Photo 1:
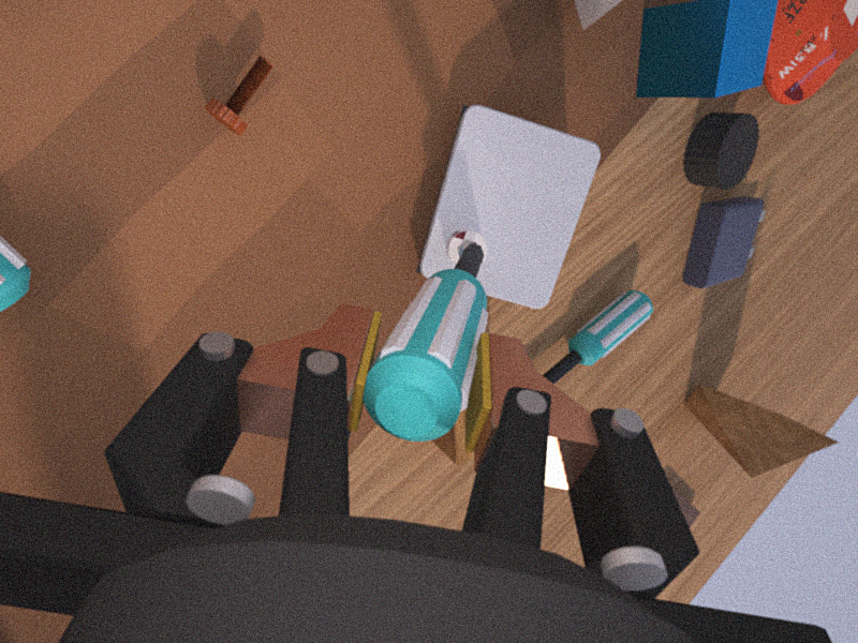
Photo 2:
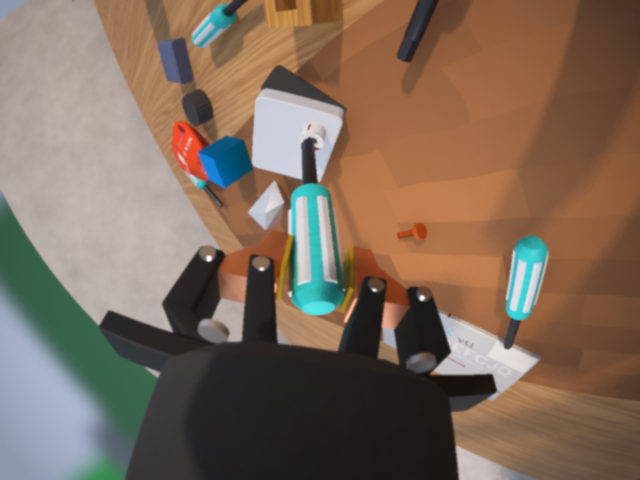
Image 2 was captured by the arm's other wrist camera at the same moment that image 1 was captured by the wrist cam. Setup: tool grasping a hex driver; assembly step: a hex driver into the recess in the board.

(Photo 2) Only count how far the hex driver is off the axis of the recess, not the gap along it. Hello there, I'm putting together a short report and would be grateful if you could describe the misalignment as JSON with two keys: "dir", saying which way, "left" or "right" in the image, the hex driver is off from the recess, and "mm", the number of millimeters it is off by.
{"dir": "left", "mm": 1.7}
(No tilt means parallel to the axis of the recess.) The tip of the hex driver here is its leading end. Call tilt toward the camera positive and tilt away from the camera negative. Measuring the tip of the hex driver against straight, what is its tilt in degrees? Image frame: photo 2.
-13.2°
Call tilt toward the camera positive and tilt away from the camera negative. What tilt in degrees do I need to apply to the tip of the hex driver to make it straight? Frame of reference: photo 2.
+13.2°
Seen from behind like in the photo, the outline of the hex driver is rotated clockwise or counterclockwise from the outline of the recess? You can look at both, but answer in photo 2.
counterclockwise
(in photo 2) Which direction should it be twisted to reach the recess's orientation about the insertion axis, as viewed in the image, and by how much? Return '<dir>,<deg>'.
clockwise,4.9
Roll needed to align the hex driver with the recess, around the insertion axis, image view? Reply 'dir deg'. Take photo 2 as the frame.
cw 4.9
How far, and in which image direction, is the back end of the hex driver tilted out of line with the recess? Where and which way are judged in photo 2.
10.9° to the right
